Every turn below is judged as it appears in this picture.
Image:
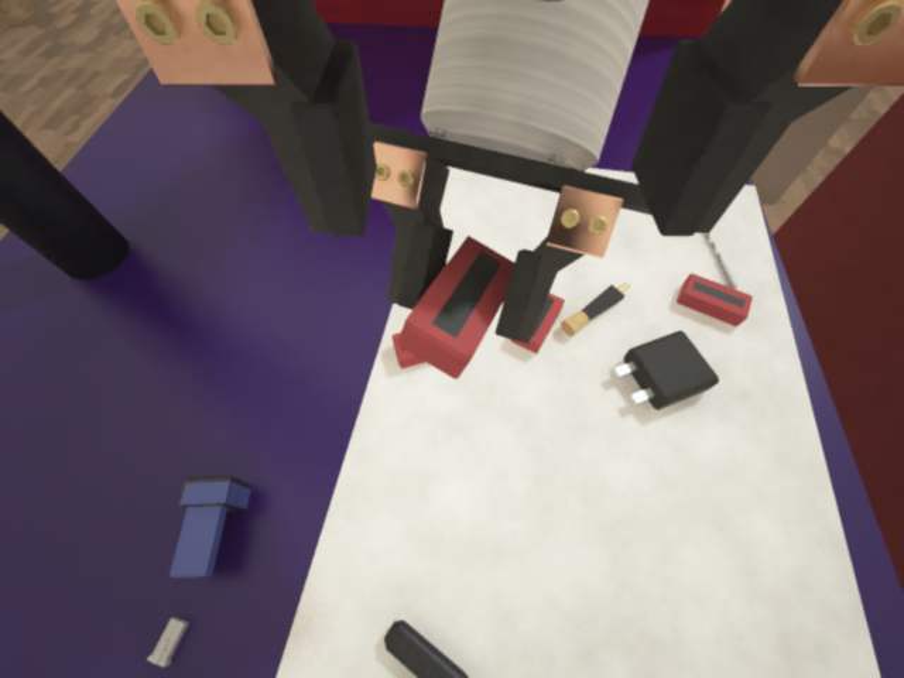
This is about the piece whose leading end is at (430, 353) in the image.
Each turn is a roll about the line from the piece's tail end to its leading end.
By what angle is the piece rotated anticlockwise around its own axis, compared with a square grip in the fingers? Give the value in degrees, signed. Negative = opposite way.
-15

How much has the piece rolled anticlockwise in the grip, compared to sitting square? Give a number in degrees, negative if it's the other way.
-15
